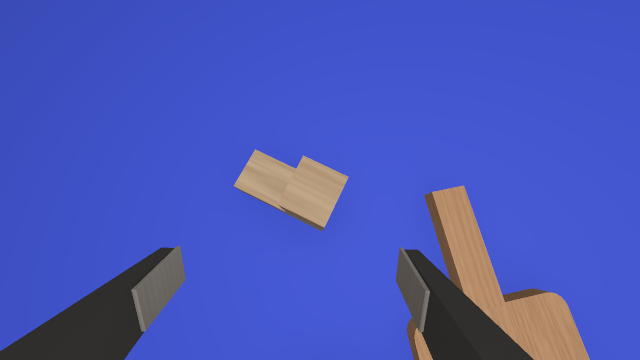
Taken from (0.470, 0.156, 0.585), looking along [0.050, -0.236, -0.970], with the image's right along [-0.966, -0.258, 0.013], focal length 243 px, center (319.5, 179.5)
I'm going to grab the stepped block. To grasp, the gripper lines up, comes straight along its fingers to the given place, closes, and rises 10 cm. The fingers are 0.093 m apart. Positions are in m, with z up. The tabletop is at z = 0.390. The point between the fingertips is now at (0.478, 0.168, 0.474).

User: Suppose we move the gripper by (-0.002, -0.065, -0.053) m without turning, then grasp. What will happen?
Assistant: It's held firmly, and lifts cleanly.
